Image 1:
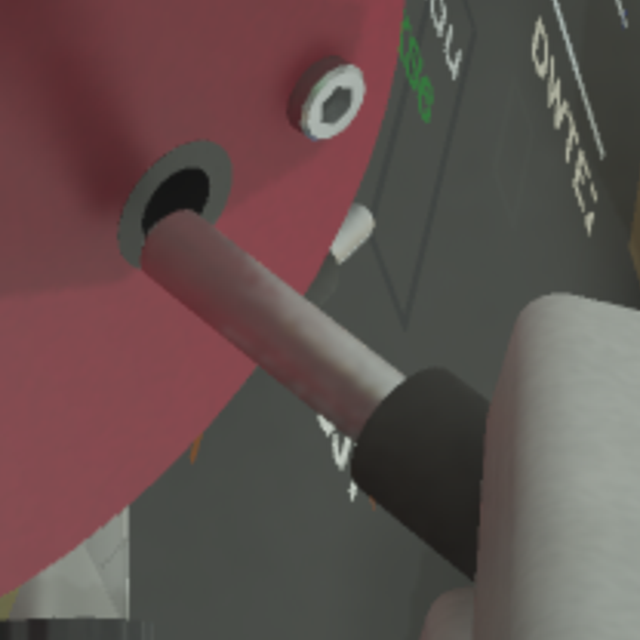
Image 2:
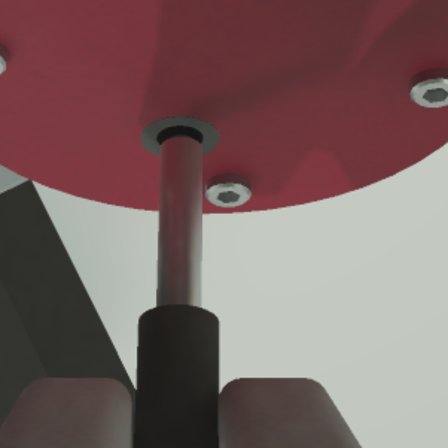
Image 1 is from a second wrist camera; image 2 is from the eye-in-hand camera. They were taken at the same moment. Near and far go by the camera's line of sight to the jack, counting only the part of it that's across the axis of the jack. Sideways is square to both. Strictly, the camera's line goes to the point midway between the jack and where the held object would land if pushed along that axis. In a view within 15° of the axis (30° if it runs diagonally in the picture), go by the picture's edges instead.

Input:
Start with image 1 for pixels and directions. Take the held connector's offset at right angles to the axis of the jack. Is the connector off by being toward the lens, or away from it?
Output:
Toward the lens, 2 mm.

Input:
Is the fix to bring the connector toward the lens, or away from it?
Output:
Away from the lens, 2 mm.

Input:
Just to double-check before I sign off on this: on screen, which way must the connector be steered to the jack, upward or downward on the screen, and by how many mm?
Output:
Upward, 2 mm

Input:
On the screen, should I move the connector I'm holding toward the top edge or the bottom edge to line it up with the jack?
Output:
top
